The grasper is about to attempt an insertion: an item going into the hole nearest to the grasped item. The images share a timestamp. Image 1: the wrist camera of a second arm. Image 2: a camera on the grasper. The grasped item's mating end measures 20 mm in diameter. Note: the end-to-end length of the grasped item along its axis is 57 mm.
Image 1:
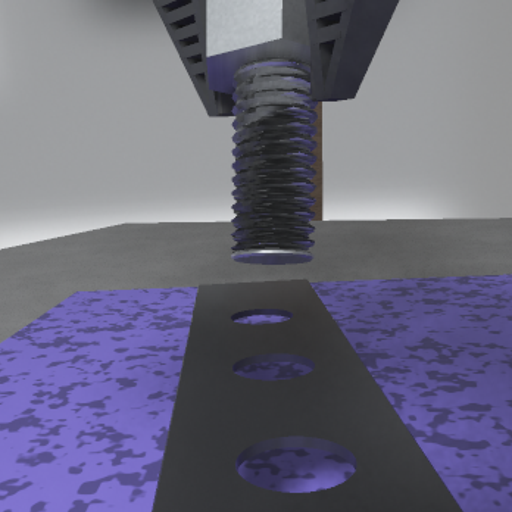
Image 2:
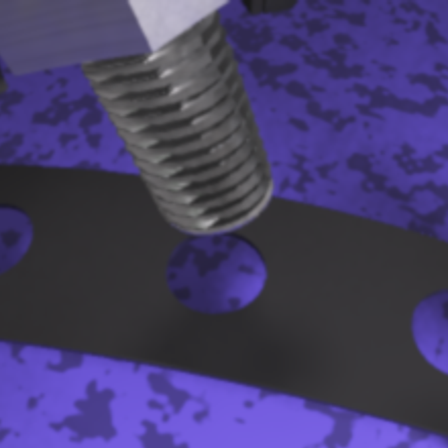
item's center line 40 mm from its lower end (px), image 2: (133, 7)
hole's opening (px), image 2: (215, 270)
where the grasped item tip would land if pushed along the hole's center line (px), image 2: (220, 268)
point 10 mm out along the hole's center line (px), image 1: (271, 327)
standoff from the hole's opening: 26.3 mm
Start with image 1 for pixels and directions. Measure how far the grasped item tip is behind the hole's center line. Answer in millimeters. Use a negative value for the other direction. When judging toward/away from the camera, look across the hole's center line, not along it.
-0.8
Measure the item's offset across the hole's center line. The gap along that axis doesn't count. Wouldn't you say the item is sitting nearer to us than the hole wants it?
Yes
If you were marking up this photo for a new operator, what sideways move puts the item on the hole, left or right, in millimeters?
Left, 0.7 mm
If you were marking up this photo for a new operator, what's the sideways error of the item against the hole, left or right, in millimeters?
Right, 0.7 mm
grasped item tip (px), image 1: (272, 260)
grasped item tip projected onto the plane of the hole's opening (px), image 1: (276, 366)
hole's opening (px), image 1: (273, 366)
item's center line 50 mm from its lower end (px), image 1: (275, 42)
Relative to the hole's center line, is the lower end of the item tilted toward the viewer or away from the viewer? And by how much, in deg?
toward, 16 deg
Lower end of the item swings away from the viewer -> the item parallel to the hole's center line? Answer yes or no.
yes
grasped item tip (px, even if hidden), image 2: (218, 195)
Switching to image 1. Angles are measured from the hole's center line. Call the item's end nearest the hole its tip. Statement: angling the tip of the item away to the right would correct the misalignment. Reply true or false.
true
